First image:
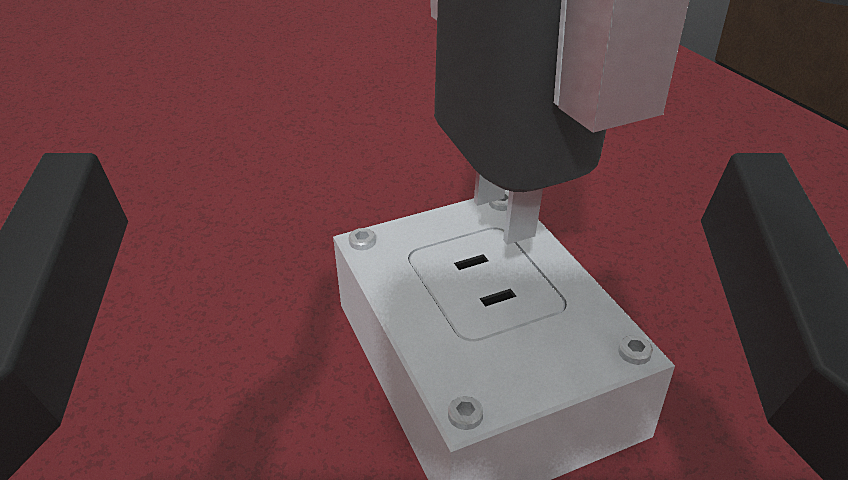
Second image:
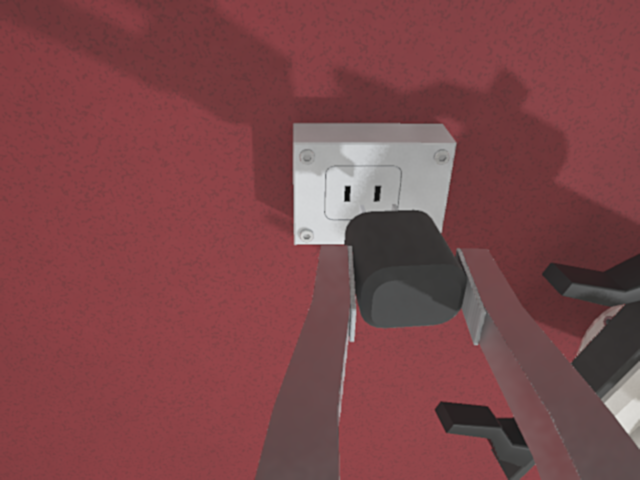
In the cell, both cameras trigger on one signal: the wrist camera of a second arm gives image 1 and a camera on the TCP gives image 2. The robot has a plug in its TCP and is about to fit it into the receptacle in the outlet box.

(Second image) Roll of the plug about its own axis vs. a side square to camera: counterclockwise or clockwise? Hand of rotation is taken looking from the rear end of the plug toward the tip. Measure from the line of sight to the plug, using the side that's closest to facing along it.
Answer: Clockwise
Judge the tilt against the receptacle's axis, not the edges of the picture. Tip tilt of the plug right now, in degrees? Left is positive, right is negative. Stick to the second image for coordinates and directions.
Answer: +4°
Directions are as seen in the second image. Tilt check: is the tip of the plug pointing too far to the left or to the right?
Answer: left
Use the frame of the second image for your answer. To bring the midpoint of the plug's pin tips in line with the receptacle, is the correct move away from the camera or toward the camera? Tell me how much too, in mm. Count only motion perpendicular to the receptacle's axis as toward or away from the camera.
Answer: 0.5 mm away
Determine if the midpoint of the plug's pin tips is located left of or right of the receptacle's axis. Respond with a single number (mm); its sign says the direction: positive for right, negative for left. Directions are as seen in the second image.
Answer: 3.9
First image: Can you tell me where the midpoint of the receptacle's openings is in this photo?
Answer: (484, 279)
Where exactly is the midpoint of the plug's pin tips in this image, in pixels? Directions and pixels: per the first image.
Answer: (503, 219)
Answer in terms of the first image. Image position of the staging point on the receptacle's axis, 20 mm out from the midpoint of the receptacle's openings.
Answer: (488, 205)
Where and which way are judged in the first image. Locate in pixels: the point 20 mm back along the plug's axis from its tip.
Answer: (513, 136)
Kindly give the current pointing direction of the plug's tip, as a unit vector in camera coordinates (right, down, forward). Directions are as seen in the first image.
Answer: [-0.02, 0.74, 0.67]
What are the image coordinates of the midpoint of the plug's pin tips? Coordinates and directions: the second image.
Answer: (377, 211)
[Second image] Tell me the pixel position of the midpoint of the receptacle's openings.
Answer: (362, 193)
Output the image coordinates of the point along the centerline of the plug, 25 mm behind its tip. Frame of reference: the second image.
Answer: (391, 245)
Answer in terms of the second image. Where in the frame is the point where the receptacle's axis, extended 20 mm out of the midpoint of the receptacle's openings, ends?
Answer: (368, 217)
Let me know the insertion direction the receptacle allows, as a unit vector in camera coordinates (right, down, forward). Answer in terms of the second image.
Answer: [-0.04, -0.53, 0.85]
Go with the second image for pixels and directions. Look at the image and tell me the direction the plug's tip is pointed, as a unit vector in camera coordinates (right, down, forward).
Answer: [-0.11, -0.53, 0.84]
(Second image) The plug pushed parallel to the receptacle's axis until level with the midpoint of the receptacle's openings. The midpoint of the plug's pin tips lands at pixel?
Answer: (371, 190)
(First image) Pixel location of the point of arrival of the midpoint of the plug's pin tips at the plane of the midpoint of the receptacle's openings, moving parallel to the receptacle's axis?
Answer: (498, 287)
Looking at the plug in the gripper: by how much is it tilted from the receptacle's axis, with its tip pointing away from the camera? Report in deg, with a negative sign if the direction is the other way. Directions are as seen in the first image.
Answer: 3
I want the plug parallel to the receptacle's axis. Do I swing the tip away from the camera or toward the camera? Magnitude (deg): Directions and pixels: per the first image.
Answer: 3 deg toward
